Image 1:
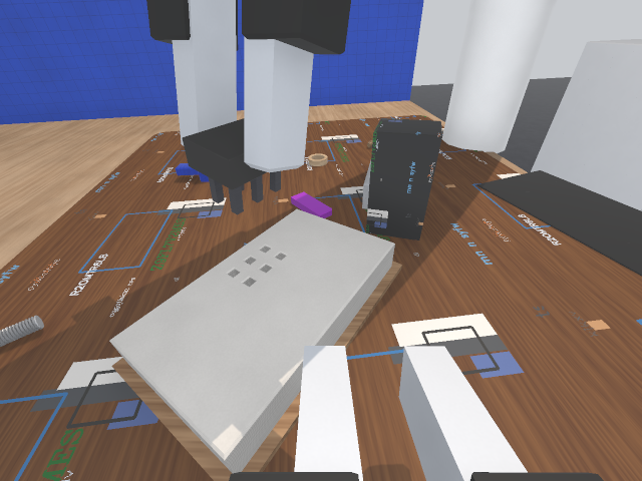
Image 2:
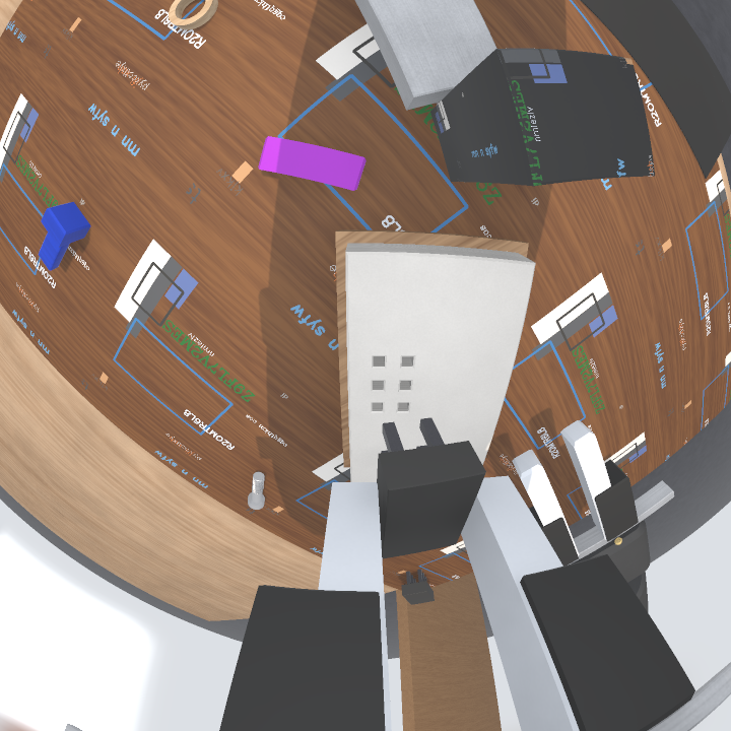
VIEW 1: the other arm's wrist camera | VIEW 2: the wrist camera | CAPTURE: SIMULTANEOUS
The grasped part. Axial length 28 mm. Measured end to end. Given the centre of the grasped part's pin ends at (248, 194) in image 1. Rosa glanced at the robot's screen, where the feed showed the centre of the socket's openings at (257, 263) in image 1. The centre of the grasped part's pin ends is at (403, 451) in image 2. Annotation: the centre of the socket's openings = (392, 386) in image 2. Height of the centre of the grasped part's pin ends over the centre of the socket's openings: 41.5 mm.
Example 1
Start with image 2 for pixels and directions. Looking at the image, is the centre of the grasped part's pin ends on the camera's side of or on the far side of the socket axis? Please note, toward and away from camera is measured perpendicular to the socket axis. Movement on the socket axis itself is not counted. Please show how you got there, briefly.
Image 2: leading end at (403, 451), socket at (392, 386)
Image 1: leading end at (248, 194), socket at (257, 263)
Let g be the gap along the axis, d the offset away from image 2's camera, and s the offset to the right in image 2
s ≈ 1.4 mm
In image 2 it looks 22.2 mm out along the axis: 0.57 g + 0.82 d - 0.01 s = 22.2
In image 1 it looks 32.1 mm out along the axis: 0.77 g - 0.46 d - 0.44 s = 32.1
Solving: g = 41.5 mm, d = -1.7 mm
=> Camera's side
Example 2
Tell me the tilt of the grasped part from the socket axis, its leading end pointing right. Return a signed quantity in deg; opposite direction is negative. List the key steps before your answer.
Leading end at (403, 451)
20 mm back along its center line: (420, 499)
If it were straight, that would be at (409, 500)
The difference has a component of 10.8 px right
At about 3.46 px/mm, that's 10.8 / 3.46 = 3.1 mm
Its tail end leans asin(3.1 / 20) = 9° that way, so its leading end points left
=> -9
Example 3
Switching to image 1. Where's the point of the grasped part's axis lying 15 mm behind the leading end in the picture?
(245, 165)
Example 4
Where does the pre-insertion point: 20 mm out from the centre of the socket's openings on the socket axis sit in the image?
(251, 233)
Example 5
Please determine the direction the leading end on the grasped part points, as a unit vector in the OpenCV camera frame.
[-0.10, 0.74, 0.67]
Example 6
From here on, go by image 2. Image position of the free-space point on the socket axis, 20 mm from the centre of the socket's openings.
(395, 415)
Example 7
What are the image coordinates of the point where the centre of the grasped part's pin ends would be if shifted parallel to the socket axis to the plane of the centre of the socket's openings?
(394, 381)
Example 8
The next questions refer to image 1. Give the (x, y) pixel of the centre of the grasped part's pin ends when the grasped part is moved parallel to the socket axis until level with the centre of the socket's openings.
(262, 261)
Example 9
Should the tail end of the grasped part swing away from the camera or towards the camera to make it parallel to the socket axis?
Away
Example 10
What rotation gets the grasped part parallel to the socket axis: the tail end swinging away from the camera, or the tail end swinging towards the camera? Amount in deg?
7 degrees away
